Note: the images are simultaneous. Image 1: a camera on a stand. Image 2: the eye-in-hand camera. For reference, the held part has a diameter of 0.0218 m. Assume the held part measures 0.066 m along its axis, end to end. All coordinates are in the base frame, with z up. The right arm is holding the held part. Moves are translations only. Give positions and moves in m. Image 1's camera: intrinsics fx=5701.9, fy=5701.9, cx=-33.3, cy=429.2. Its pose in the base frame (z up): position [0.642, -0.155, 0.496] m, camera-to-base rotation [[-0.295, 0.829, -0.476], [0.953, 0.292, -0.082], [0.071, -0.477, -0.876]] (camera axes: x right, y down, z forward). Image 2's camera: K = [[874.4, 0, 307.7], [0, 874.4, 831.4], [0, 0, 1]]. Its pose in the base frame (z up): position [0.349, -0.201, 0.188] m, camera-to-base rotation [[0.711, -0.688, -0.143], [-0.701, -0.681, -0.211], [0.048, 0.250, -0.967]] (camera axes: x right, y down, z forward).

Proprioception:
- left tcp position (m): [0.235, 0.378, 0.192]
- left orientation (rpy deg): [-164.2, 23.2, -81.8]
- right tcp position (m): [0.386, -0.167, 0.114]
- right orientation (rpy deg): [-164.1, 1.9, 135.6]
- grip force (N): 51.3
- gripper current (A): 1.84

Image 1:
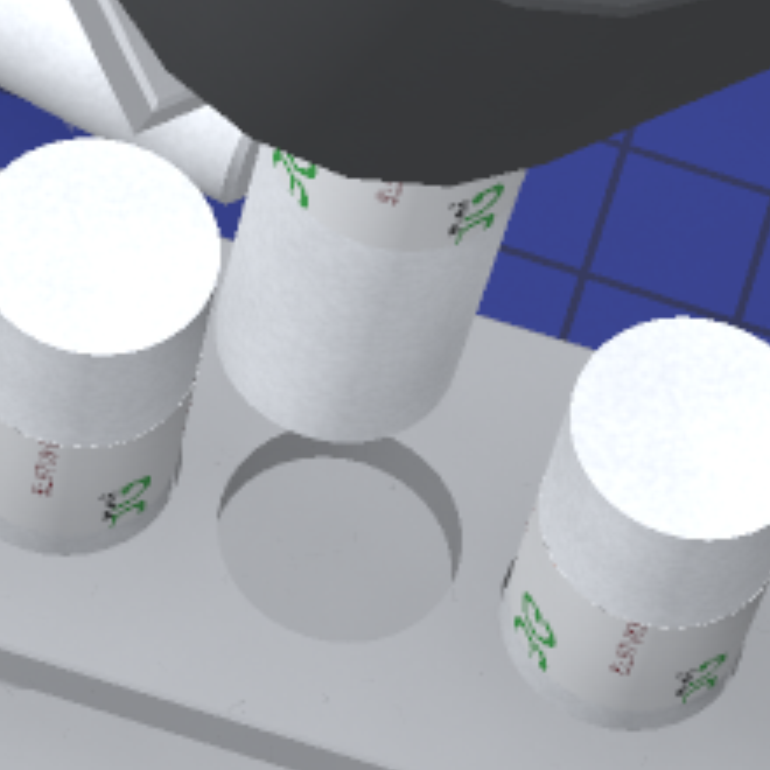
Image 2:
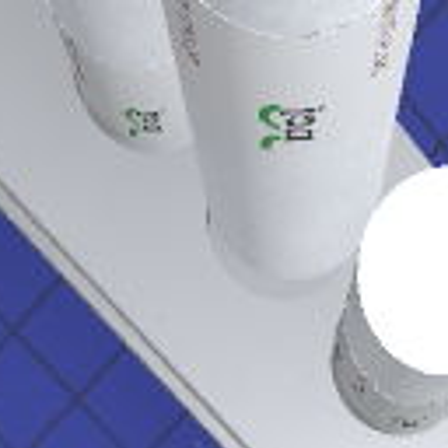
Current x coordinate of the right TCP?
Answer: 0.386 m

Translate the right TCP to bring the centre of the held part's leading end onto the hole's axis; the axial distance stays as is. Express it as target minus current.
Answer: [0.004, 0.005, 0.000]
